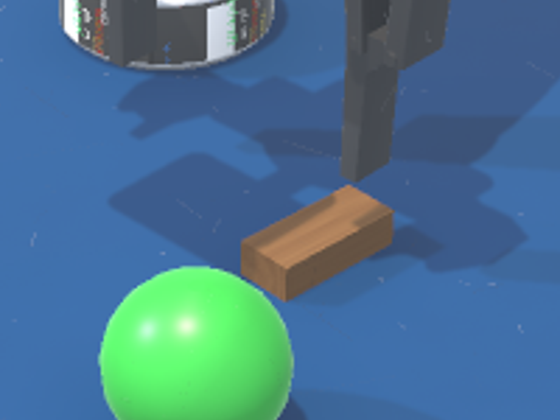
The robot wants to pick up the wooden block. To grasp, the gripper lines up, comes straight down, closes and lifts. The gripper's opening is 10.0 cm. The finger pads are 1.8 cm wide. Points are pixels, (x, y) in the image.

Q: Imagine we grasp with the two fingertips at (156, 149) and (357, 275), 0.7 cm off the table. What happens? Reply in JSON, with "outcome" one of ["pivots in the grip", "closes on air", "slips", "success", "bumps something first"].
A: {"outcome": "success"}
